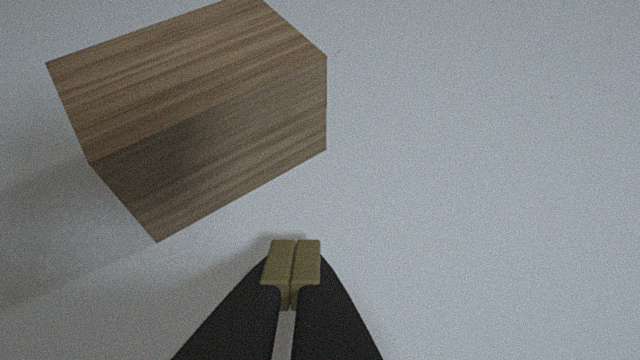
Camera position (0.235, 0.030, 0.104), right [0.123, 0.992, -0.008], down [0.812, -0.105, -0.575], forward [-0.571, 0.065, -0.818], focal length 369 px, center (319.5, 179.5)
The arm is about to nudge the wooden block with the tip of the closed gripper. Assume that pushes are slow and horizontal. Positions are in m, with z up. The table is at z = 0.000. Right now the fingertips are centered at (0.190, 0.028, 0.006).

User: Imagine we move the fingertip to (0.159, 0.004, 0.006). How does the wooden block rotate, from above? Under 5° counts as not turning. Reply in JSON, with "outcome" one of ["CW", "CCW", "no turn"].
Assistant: {"outcome": "CW"}

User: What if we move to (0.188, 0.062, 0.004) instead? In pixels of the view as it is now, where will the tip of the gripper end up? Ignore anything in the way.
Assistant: (408, 233)

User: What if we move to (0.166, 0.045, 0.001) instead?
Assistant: (341, 184)

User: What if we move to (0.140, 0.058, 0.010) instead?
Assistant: (367, 107)
